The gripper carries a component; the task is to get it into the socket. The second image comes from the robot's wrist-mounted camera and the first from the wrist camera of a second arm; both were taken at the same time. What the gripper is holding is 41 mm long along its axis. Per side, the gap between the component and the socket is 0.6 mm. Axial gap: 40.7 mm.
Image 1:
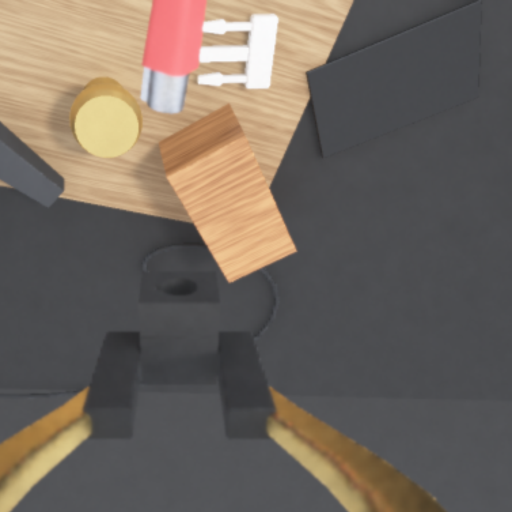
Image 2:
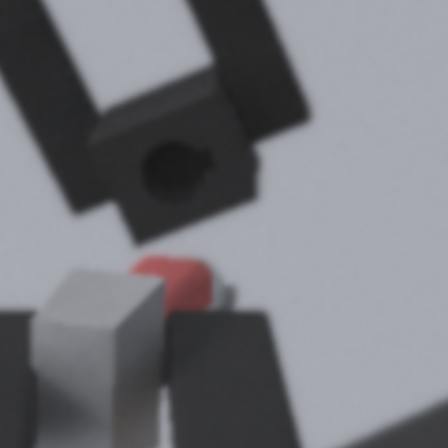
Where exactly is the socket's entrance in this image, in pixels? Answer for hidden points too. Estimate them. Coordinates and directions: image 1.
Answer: [179, 286]

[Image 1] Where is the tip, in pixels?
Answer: [164, 106]

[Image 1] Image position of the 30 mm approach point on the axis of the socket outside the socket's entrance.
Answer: [179, 162]

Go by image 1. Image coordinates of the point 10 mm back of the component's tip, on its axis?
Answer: [172, 55]

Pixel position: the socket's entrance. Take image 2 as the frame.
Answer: [173, 173]

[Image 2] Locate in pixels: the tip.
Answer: [191, 289]

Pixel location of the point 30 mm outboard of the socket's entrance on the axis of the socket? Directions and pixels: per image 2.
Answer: [159, 239]

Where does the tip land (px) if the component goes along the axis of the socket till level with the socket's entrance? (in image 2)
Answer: [205, 190]

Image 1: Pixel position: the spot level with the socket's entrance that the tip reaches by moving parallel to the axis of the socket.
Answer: [167, 279]

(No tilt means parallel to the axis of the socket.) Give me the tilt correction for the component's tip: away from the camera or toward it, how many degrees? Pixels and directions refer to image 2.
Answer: Toward the camera, 3°

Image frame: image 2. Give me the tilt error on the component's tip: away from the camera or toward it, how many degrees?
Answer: Away from the camera, 3°

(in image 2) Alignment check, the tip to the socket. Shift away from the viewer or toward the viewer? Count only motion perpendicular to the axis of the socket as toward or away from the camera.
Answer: toward

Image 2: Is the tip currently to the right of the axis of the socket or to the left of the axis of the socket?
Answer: right

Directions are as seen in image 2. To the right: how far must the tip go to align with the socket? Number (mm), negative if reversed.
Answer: -4.8

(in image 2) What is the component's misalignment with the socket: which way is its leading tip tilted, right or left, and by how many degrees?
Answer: Right, 13 degrees

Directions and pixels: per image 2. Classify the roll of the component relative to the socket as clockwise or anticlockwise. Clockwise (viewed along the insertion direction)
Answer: clockwise

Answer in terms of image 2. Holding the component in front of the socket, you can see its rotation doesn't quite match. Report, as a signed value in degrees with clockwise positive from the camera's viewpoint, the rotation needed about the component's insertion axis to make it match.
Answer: -25 degrees

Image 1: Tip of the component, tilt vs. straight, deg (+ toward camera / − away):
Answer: -10°

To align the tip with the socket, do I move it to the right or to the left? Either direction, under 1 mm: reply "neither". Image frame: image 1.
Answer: right

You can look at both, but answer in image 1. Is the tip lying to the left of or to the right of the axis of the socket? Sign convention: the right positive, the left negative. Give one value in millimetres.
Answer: -3.0
